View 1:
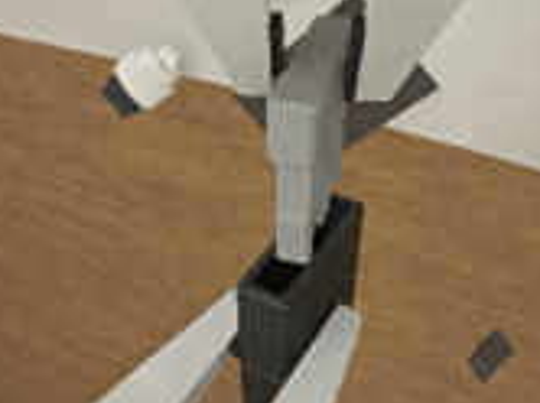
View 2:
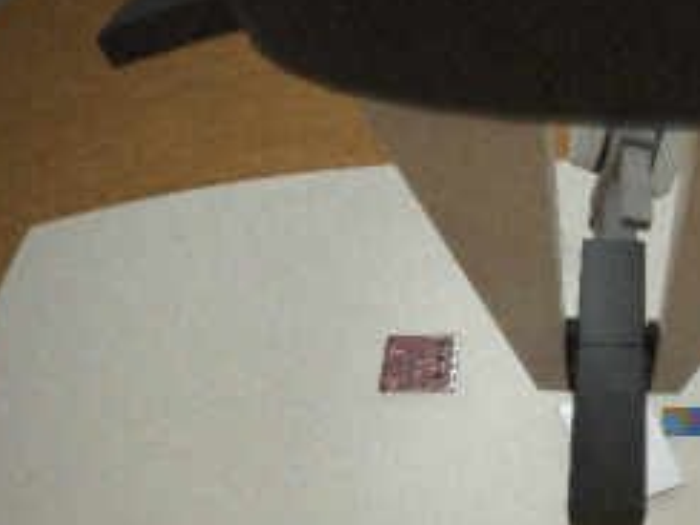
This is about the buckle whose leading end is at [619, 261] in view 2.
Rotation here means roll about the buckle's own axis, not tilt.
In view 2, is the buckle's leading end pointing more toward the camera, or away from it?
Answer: toward
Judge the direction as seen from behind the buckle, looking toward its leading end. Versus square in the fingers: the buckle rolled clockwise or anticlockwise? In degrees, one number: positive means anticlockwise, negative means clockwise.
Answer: -13
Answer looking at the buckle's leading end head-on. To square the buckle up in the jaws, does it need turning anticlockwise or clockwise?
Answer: clockwise
